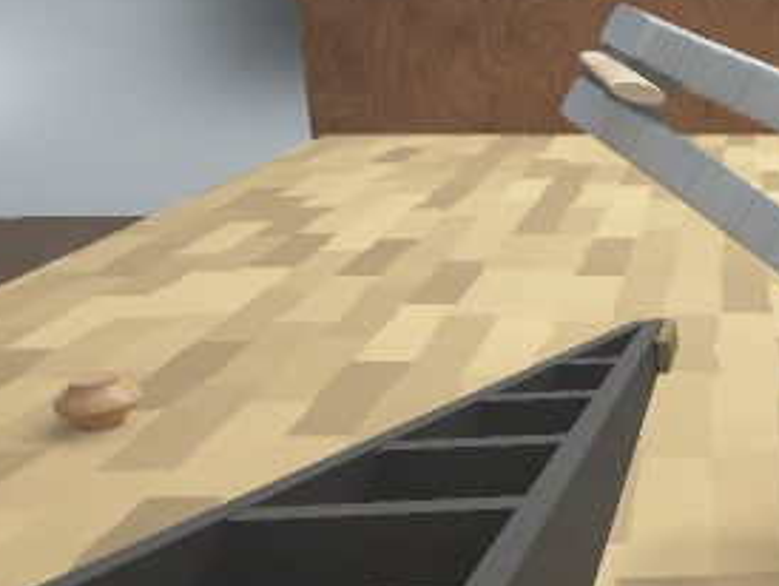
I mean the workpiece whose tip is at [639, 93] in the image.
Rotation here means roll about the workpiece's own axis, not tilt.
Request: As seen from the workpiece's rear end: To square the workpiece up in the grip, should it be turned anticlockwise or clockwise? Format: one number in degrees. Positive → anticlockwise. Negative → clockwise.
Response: 19
